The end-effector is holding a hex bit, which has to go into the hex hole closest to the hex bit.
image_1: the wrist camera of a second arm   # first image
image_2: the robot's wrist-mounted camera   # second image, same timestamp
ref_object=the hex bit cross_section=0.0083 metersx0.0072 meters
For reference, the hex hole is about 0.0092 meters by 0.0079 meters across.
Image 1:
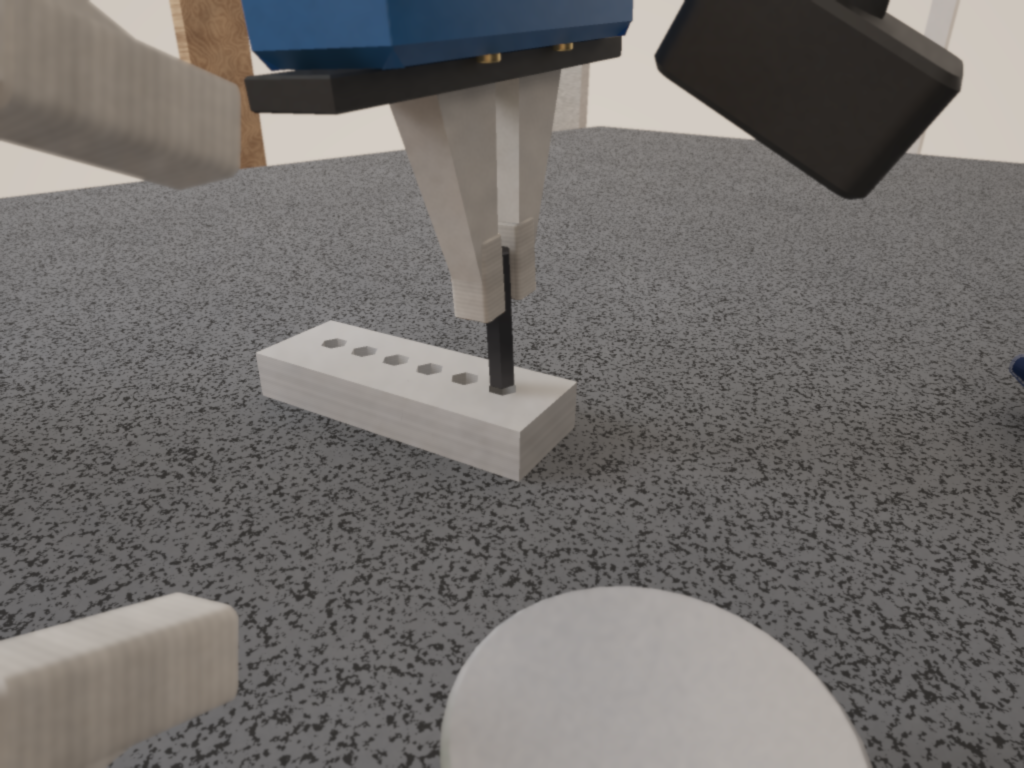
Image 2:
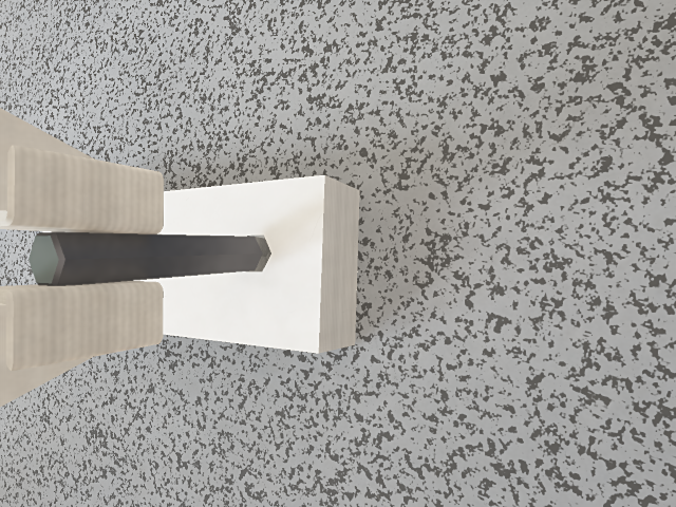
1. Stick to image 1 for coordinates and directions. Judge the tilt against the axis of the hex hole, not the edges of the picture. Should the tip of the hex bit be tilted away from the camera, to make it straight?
No
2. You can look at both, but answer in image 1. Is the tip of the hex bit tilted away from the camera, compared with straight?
Yes
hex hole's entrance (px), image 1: [502, 388]
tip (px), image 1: [502, 382]
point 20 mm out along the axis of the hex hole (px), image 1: [502, 325]
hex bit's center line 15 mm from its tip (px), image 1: [500, 337]
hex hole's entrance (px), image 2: [254, 253]
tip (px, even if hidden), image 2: [248, 253]
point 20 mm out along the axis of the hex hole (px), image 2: [180, 245]
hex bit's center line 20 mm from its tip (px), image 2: [171, 255]
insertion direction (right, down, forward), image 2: [0.48, 0.07, 0.87]
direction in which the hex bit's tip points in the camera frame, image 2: [0.48, -0.02, 0.88]
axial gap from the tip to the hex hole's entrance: 1.9 mm
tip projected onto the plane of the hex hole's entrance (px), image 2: [254, 254]
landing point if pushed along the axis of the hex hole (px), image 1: [502, 388]
